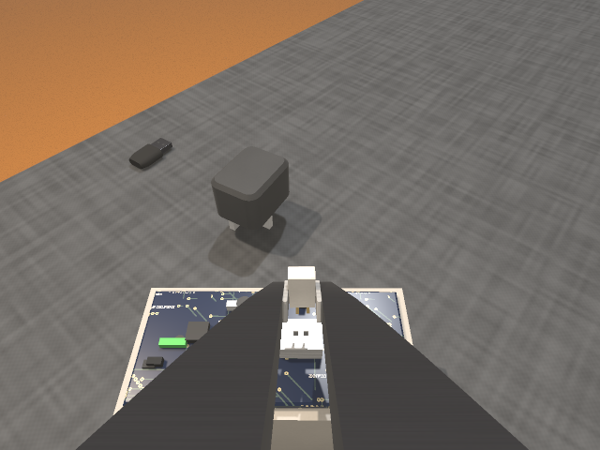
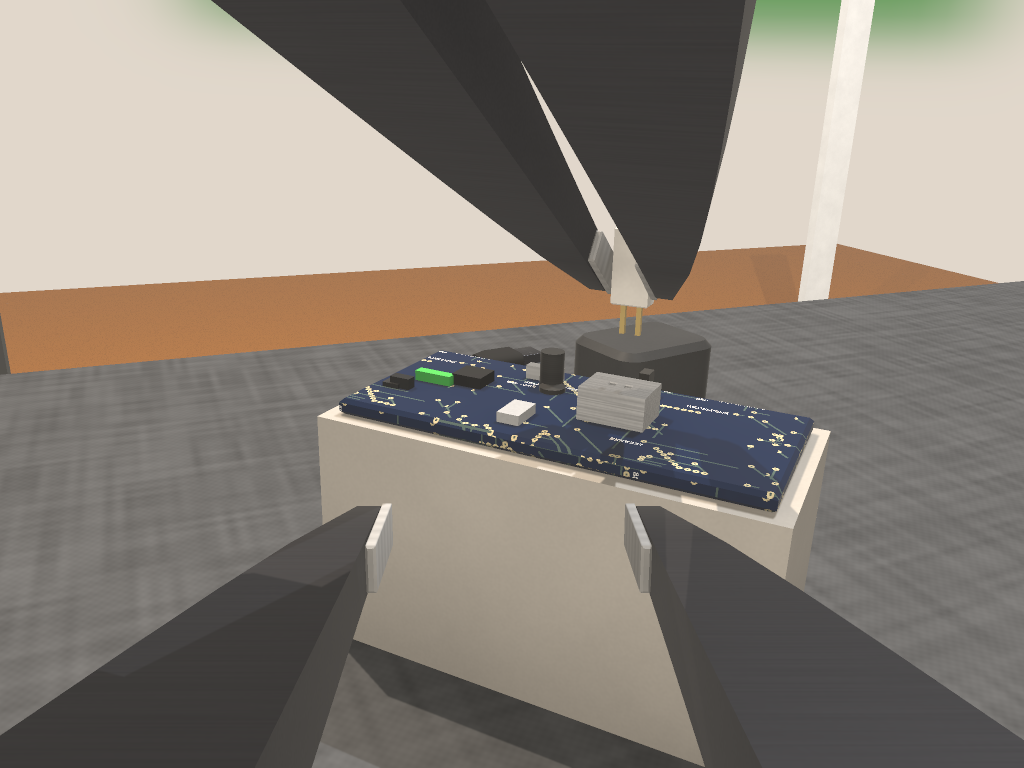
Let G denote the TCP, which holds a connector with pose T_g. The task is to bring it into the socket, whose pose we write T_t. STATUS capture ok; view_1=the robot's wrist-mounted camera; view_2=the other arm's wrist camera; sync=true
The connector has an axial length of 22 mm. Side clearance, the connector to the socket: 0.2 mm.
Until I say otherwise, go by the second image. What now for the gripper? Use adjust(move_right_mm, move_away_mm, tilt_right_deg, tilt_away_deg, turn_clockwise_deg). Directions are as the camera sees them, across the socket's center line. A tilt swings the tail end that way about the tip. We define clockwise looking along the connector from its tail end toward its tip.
adjust(-1.2, -1.8, 1, -1, 0)
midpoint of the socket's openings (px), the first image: (300, 333)
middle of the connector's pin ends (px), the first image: (302, 312)
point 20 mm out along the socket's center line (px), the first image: (300, 303)
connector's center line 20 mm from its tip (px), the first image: (301, 277)
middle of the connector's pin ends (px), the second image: (629, 334)
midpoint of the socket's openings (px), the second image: (620, 384)
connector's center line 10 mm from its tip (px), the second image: (633, 287)
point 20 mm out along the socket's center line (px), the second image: (627, 294)
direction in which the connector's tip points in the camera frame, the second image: [-0.02, 0.95, 0.31]
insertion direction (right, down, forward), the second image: [-0.03, 0.94, 0.34]
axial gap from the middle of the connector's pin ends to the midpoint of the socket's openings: 11.0 mm
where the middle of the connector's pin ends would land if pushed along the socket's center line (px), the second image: (626, 382)
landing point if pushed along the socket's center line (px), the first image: (302, 328)
